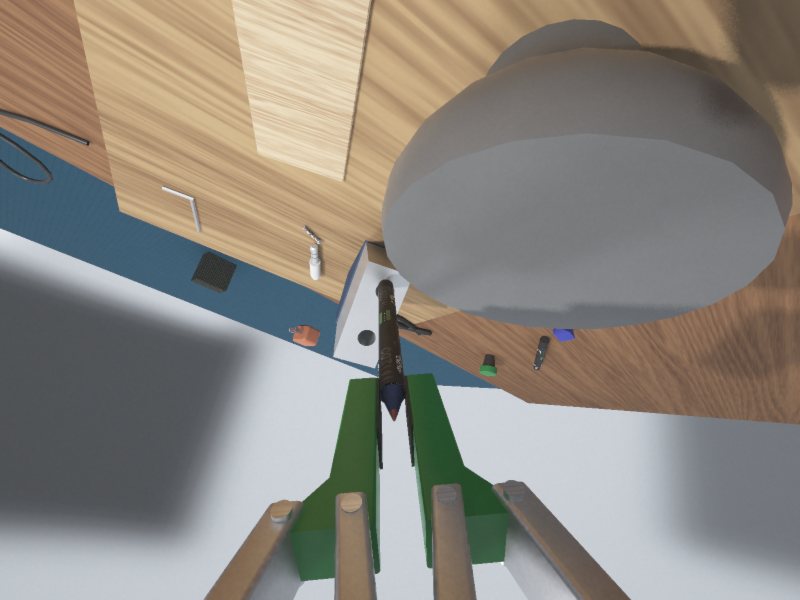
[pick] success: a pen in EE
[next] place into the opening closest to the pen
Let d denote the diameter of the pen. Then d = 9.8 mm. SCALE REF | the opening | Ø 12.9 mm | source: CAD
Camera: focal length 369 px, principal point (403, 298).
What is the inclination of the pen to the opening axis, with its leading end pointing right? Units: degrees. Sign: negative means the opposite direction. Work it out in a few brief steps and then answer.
Leading end at (385, 285)
50 mm back along its center line: (387, 317)
If it were straight, that would be at (392, 316)
The difference has a component of 5.0 px left
At about 1.9 px/mm, that's 5.0 / 1.9 = 2.6 mm
Its back end leans asin(2.6 / 50) = 3° that way, so its leading end points right
Answer: 3
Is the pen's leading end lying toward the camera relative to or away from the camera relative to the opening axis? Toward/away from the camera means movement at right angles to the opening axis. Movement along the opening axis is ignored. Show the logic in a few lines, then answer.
Leading end at (385, 285), opening at (385, 291)
Gap along the axis ≈ 7.5 mm
Pushed straight in, it lands at (384, 282)
Its miss has a component of 8.9 px toward the camera
Scale that way ≈ 1.4 px/mm
Offset = 8.9 / 1.4 = 6.4 mm
Answer: toward
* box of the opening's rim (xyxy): [375, 282, 394, 300]
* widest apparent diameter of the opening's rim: 19 px
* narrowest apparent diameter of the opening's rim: 18 px
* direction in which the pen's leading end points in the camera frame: [-0.07, -0.36, 0.93]
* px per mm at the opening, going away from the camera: 1.4
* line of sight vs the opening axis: 20°
